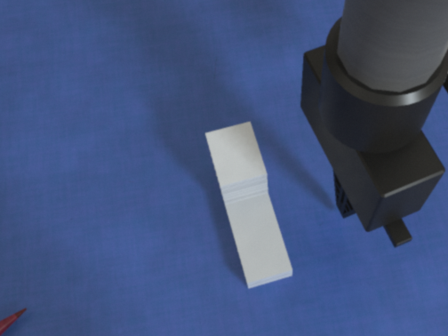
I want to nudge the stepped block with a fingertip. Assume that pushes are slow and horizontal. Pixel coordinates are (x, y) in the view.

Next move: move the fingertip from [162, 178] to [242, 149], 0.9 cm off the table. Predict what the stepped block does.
It slides, and turns clockwise by about 30° (seen from above).
